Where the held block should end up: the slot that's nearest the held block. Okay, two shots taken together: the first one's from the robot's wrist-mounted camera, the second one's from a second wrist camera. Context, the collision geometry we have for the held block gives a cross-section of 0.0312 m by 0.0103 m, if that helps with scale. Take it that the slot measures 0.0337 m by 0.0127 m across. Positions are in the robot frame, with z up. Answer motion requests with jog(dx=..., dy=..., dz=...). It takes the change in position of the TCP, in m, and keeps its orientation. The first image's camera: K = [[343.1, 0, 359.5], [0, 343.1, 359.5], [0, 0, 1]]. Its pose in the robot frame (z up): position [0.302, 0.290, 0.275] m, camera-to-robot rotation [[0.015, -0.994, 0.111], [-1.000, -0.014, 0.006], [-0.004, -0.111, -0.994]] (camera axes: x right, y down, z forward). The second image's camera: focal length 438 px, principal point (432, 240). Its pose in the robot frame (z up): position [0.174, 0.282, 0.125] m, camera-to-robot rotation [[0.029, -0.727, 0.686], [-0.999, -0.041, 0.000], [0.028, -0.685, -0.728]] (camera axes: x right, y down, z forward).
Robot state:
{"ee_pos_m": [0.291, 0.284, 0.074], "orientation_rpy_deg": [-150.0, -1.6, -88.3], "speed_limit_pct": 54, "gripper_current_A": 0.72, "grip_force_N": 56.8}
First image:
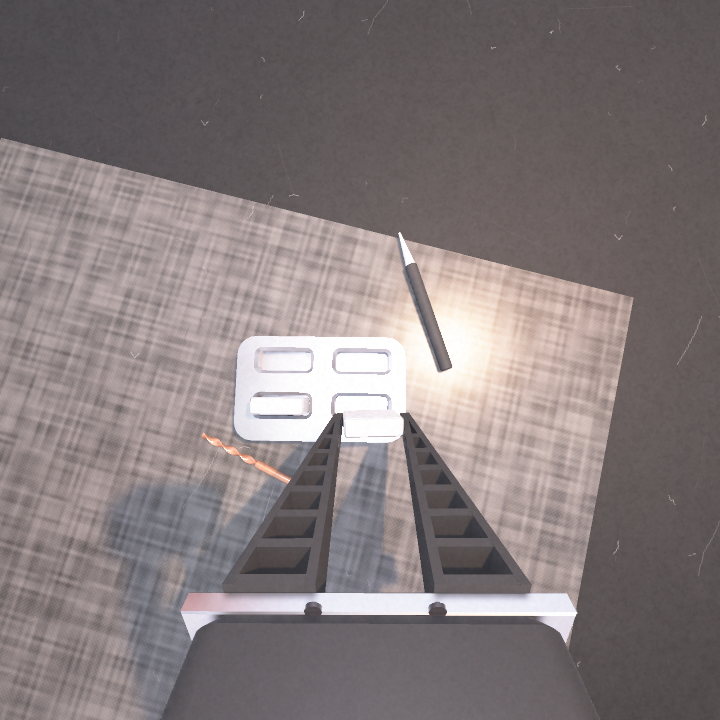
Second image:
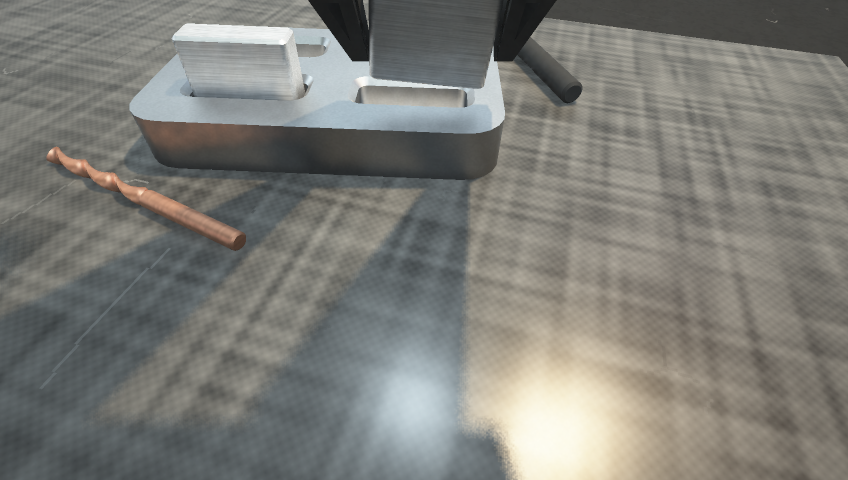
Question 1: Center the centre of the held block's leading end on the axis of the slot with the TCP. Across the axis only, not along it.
jog(dx=0.007, dy=0.005, dz=0.000)
